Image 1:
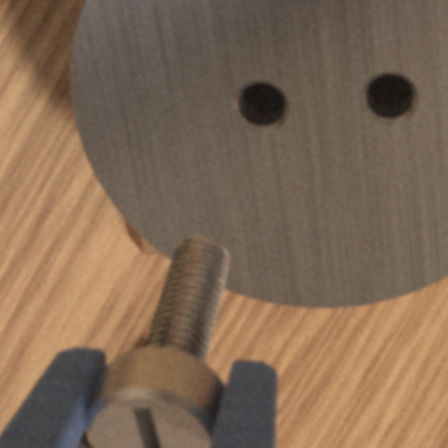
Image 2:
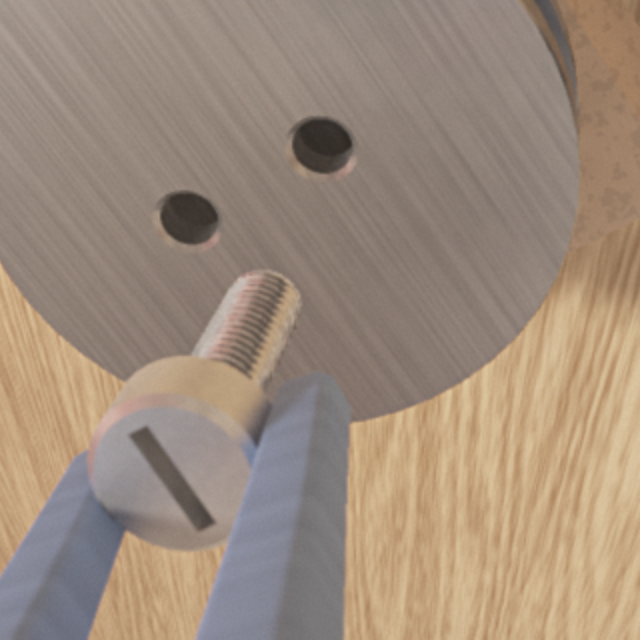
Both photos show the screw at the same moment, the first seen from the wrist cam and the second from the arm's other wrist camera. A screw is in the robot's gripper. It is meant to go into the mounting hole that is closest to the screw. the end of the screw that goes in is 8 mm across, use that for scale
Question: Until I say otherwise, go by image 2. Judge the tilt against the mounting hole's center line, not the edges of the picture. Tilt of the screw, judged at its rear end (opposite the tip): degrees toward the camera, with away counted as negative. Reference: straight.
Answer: 5°
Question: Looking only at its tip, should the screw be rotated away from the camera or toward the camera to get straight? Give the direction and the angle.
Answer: Toward the camera, 5°
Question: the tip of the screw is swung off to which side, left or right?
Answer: right
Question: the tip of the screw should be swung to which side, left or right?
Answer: left
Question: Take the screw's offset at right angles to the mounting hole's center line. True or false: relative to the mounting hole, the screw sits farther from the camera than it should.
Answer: False
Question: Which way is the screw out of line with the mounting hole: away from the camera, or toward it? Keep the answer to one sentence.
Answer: It is out of line toward the camera.
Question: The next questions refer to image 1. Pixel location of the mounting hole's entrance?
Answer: (260, 106)
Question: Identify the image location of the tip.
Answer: (202, 256)
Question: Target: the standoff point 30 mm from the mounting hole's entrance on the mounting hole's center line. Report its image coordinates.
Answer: (234, 189)
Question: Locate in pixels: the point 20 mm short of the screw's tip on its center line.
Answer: (173, 361)
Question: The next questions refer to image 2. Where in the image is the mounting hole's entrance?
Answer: (321, 149)
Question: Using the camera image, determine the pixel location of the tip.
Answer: (265, 302)
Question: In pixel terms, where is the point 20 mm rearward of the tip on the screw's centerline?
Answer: (213, 401)
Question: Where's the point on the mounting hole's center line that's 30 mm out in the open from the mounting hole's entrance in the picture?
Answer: (283, 264)
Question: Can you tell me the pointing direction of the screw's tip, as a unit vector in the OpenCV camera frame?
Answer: [0.13, -0.31, 0.94]
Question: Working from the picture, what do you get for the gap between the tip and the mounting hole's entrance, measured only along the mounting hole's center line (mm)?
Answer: 43.9
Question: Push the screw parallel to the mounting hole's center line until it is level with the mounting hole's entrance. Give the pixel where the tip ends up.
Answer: (326, 124)
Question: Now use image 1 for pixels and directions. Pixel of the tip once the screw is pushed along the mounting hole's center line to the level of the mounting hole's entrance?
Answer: (248, 121)
